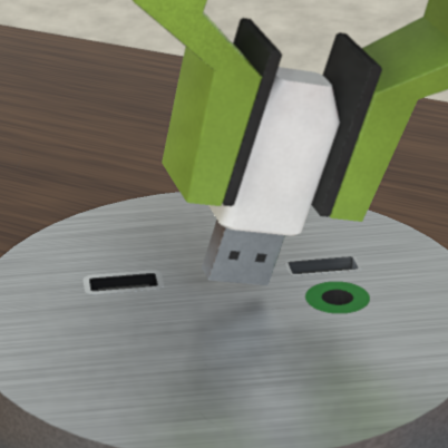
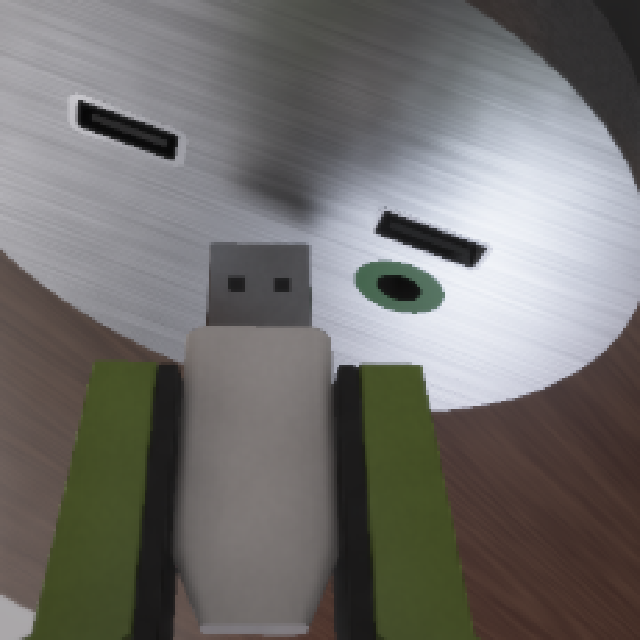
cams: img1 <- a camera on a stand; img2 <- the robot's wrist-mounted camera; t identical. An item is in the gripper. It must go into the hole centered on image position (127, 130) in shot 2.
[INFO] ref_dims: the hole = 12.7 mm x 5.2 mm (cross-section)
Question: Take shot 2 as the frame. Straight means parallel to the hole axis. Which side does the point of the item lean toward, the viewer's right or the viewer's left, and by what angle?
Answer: The viewer's left, 17°
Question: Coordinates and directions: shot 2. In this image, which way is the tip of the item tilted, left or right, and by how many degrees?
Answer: Left, 17 degrees
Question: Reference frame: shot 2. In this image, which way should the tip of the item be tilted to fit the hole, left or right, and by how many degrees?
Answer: Right, 17 degrees
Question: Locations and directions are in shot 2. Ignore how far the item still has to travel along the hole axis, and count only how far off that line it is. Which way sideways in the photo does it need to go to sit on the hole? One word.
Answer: left
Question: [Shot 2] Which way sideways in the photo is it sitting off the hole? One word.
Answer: right
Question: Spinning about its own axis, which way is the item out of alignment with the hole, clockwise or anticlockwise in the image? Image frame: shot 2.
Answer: It's out anticlockwise.
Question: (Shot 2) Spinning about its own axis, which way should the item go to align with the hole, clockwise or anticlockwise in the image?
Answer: It should go clockwise.
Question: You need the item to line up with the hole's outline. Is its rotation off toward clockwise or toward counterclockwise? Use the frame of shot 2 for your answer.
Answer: It's off toward counterclockwise.
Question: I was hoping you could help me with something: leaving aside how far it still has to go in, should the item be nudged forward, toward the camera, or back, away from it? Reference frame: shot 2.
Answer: forward
